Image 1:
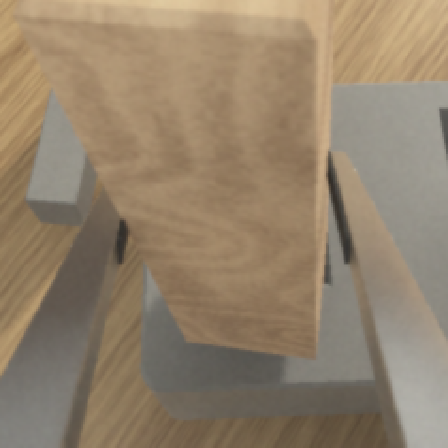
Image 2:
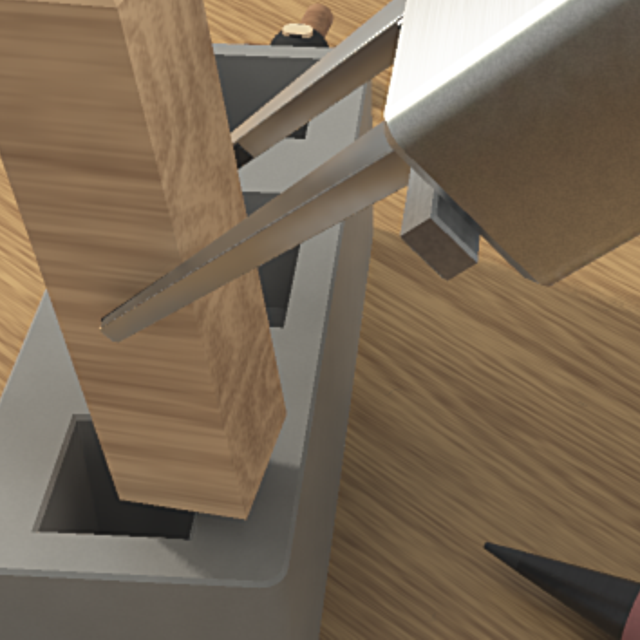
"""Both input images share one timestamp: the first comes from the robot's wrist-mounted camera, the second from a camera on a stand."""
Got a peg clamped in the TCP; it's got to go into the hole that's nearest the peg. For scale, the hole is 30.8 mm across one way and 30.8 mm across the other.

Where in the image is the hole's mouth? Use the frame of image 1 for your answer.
[256, 217]

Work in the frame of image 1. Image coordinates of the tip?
[259, 285]

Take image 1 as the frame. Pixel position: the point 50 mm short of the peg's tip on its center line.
[242, 198]

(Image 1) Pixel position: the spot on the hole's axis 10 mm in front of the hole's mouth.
[257, 203]

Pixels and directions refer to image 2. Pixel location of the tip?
[206, 459]

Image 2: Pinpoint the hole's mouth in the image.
[129, 474]

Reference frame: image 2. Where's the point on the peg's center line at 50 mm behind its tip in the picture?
[160, 291]

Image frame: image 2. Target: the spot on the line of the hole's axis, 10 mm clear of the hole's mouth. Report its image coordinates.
[124, 441]

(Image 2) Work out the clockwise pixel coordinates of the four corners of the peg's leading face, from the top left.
[172, 405], [280, 421], [243, 517], [128, 499]

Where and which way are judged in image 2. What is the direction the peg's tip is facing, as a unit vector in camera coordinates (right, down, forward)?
[0.06, 0.75, 0.66]

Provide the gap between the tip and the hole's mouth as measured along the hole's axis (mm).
6.1 mm

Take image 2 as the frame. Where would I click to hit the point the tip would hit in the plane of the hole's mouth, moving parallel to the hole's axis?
[208, 478]

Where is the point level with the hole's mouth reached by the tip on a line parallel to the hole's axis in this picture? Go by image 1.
[258, 291]

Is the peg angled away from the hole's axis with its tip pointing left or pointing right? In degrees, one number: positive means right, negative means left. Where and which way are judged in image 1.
5

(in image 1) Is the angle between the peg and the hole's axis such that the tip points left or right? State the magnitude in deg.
right, 5 degrees

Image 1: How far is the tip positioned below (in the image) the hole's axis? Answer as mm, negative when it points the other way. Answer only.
16.8

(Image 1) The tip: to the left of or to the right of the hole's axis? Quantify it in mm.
right, 0.3 mm

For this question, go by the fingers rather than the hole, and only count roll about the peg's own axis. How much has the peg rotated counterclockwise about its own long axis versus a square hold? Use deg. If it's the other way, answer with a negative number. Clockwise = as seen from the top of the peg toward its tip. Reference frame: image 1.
-8

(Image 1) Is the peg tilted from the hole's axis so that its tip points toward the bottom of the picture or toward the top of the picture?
down

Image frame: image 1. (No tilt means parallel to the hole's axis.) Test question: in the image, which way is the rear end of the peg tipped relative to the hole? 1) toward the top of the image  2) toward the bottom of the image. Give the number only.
1

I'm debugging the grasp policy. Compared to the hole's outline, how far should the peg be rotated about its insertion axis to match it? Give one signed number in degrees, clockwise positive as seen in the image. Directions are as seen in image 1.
-10°

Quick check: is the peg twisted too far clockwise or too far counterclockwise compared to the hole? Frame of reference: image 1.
clockwise
